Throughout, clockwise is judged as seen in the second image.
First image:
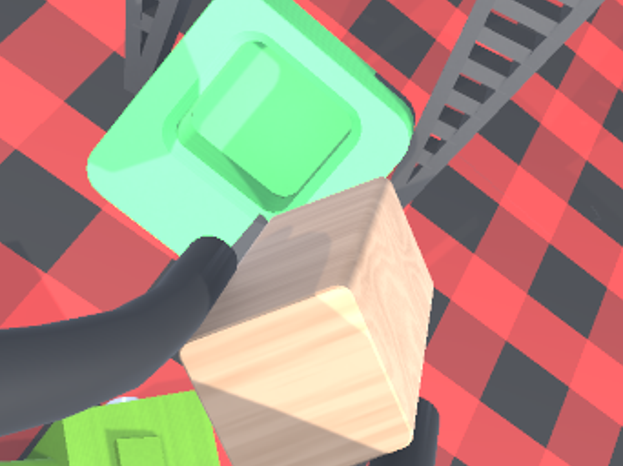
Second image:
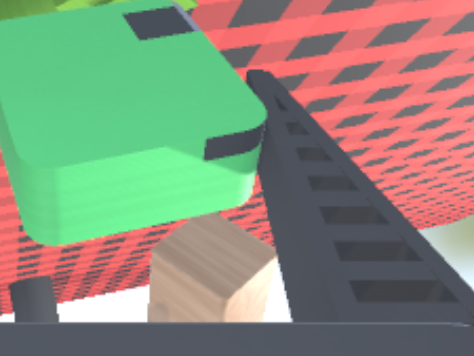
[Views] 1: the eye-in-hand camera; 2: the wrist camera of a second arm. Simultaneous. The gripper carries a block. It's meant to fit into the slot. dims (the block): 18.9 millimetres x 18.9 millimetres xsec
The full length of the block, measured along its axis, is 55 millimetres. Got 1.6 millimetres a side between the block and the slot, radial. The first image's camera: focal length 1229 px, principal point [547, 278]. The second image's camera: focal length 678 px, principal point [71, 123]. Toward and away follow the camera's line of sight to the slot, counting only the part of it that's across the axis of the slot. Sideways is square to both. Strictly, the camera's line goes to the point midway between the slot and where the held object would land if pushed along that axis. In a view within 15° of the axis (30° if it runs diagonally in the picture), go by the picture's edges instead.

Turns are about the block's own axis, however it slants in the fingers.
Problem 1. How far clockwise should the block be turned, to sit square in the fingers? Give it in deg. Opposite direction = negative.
28
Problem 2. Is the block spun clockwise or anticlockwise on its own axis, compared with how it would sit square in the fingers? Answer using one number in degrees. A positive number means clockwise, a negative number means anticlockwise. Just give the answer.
-28
